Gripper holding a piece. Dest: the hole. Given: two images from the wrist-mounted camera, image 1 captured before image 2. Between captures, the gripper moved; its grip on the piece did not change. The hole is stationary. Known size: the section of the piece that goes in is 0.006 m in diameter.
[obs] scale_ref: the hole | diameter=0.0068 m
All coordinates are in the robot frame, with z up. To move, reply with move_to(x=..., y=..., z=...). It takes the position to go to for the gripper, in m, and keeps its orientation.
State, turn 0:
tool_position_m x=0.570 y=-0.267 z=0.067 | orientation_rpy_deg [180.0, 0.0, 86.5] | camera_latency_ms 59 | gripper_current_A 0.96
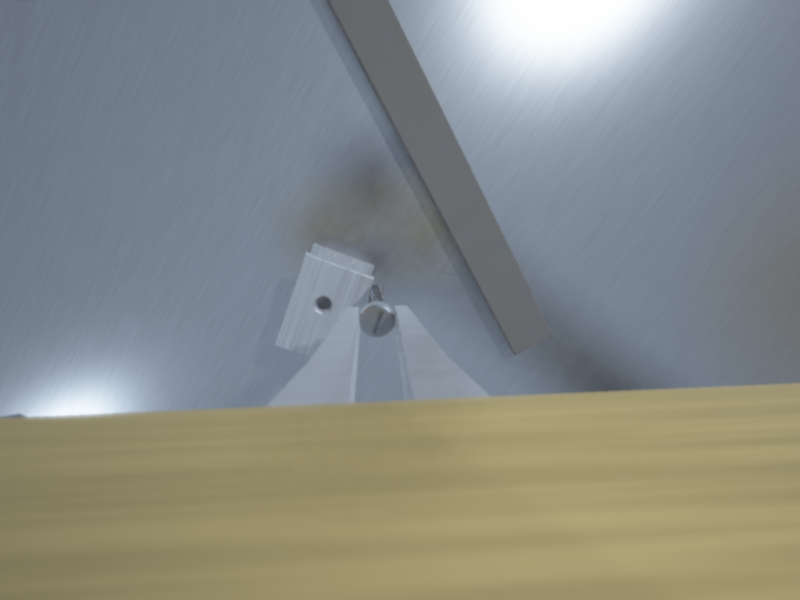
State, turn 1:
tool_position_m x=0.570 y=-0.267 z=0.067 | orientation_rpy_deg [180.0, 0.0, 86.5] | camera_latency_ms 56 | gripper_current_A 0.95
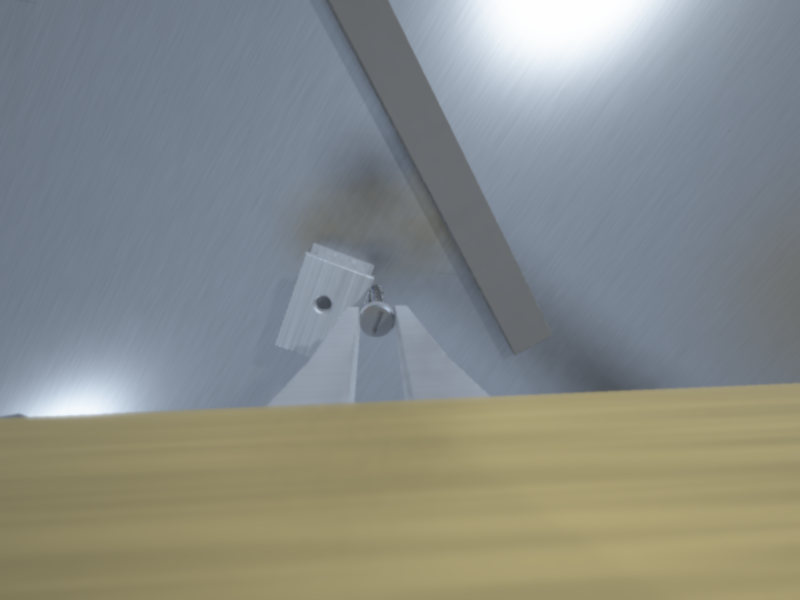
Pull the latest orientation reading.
[180.0, 0.0, 86.5]
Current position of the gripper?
x=0.570 y=-0.267 z=0.067
